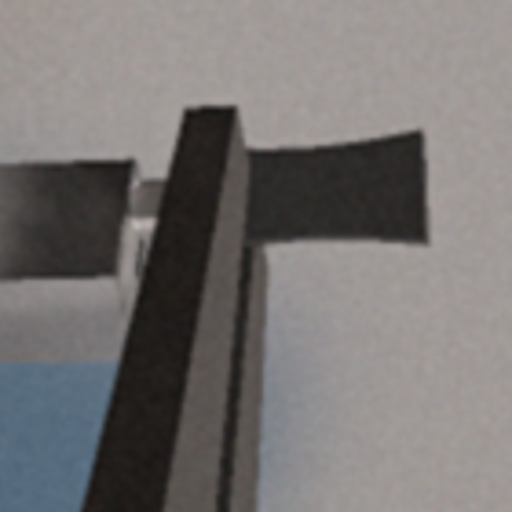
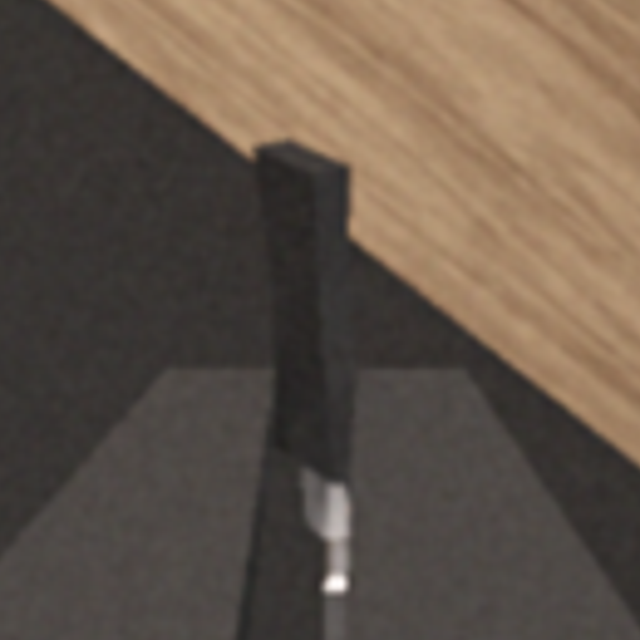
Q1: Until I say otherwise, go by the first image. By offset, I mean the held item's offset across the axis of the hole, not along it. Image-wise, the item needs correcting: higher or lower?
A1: Lower

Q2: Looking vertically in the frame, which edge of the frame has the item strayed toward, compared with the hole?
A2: The top edge

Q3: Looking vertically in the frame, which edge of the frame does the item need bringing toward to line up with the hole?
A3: The bottom edge

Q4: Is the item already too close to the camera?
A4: Yes

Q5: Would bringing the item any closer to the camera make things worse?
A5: Yes

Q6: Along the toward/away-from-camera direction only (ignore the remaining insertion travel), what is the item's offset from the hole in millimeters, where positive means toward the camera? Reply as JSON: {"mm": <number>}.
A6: {"mm": 3.1}

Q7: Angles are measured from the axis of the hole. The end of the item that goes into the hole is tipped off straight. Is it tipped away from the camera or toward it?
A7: away

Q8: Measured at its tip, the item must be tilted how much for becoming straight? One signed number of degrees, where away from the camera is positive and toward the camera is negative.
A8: -4°

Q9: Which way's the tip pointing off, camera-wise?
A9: Away from the camera.
